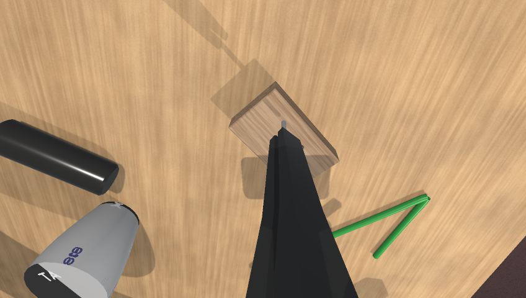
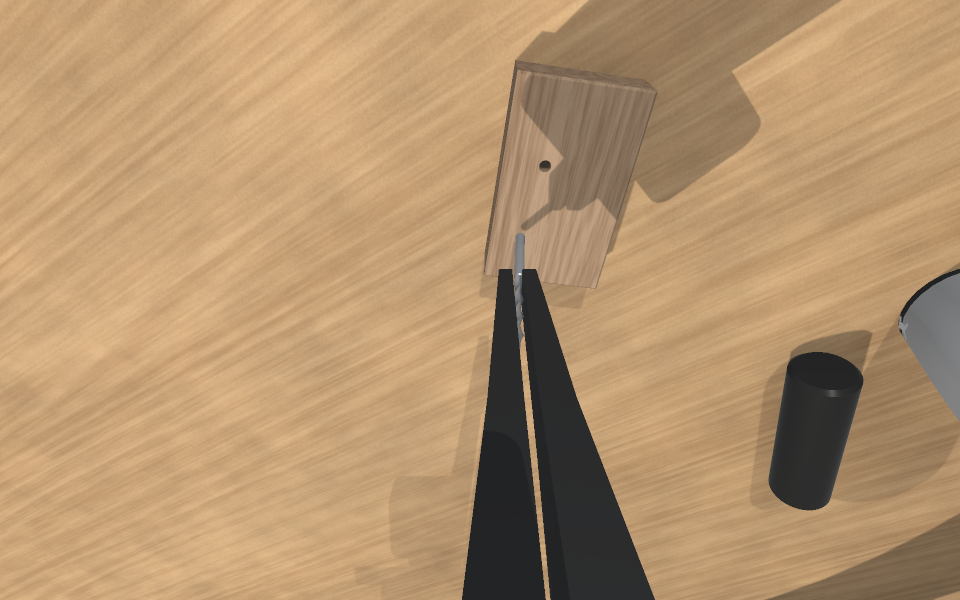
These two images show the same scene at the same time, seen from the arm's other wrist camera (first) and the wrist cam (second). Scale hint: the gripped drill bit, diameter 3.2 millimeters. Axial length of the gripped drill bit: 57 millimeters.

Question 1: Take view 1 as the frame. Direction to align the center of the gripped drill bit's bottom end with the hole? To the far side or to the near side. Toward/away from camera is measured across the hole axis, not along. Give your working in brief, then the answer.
View 1: leading end at (283, 122), hole at (301, 147)
View 2: leading end at (520, 236), hole at (545, 166)
Let g be the gap along the axis, d the offset away from view 1's camera, and s the offset to the right in view 1
s ≈ -10.5 mm
In view 1 it looks -18.3 mm out along the axis: 0.5 g + 0.87 d + 0.05 s = -18.3
In view 2 it looks 20.6 mm out along the axis: 0.35 g - 0.47 d - 0.81 s = 20.6
Solving: g = 4.0 mm, d = -22.7 mm
Answer: Far side
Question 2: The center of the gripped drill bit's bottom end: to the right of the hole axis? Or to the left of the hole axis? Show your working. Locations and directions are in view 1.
Leading end at (283, 122), hole at (301, 147)
Gap along the axis ≈ 3.9 mm
Pushed straight in, it lands at (283, 120)
Its miss has a component of 15.1 px left
Scale that way ≈ 1.43 px/mm
Offset = 15.1 / 1.43 = 10.6 mm
Answer: Left
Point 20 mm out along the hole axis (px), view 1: (303, 162)
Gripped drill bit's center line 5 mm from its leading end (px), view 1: (283, 125)
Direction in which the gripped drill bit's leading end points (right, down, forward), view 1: [0.05, -0.42, 0.91]
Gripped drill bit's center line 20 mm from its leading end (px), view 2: (519, 268)
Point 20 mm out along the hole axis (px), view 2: (551, 189)
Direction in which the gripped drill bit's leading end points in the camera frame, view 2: [0.07, -0.61, 0.79]
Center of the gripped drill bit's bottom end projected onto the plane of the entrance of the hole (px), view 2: (519, 231)
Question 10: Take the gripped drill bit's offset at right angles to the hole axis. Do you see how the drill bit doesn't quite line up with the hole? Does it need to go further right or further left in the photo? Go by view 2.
It needs to go further right.
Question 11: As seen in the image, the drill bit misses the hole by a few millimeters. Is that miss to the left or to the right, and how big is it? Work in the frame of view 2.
To the left, 12.4 mm
